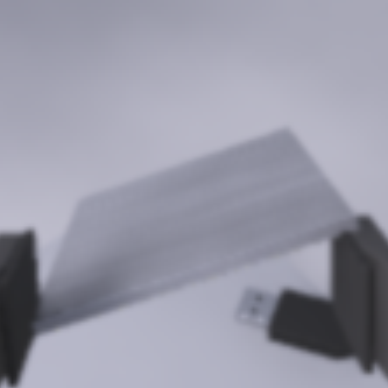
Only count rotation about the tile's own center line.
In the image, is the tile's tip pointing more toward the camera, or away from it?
away
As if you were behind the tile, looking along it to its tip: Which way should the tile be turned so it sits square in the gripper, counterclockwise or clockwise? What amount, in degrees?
clockwise, 16°
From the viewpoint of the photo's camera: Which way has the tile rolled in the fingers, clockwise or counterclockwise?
counterclockwise
